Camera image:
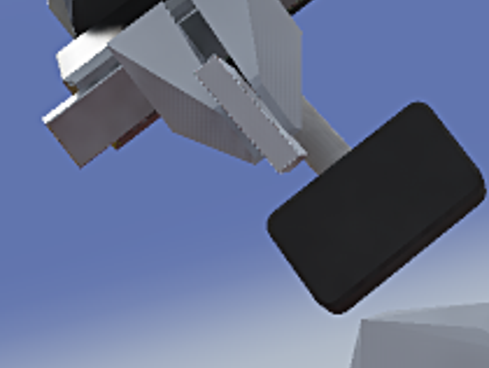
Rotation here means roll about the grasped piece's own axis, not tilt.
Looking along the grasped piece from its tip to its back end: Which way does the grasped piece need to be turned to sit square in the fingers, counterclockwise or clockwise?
clockwise
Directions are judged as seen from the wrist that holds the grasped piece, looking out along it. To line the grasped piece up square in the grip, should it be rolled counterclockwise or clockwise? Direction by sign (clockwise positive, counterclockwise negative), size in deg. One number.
-4
